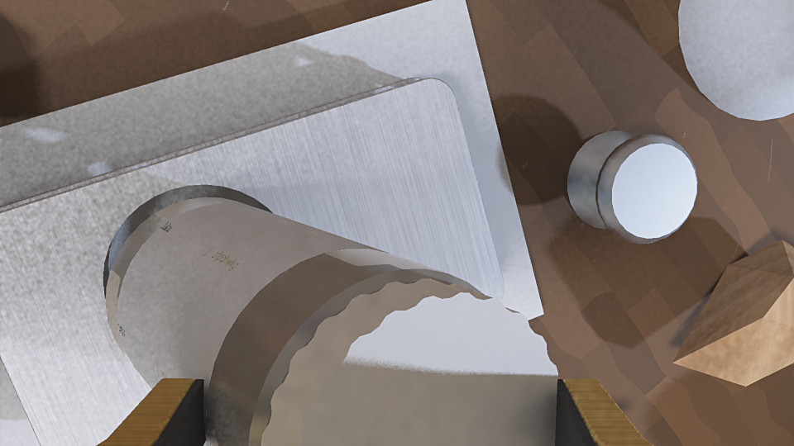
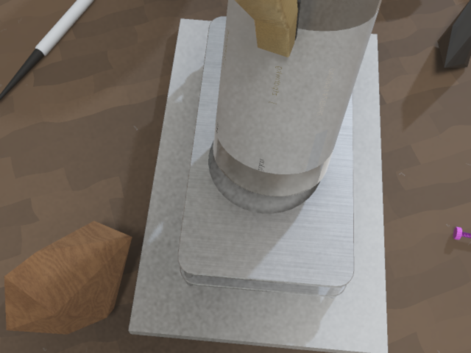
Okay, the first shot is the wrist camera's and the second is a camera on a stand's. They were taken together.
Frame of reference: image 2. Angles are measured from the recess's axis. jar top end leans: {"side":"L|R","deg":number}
{"side":"R","deg":2}
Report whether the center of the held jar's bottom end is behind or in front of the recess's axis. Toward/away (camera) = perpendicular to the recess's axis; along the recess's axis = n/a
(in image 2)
In front
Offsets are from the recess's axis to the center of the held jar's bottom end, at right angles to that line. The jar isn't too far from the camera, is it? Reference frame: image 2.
No, it isn't.
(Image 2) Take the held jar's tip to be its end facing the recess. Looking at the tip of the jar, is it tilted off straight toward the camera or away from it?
Toward
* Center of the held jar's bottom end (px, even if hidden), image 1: (204, 291)
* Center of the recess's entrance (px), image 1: (204, 278)
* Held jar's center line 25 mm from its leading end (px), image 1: (231, 309)
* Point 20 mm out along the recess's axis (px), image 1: (205, 295)
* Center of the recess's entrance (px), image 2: (265, 160)
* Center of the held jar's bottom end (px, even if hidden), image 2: (270, 154)
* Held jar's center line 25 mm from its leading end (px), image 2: (277, 119)
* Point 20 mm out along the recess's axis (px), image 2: (268, 142)
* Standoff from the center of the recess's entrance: 8.2 mm
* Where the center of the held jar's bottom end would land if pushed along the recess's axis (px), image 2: (269, 162)
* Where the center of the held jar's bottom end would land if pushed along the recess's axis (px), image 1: (203, 284)
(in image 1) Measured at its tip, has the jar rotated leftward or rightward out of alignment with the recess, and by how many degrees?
Leftward, 16°
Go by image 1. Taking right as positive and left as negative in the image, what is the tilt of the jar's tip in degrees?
-16°
